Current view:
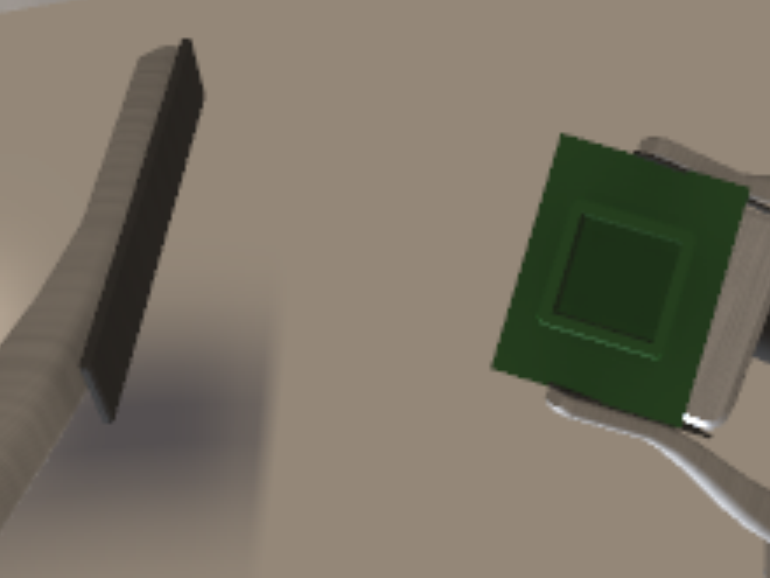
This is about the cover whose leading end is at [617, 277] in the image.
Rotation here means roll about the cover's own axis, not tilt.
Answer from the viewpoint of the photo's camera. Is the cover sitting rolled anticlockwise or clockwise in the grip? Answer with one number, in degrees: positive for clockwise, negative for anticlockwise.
-4
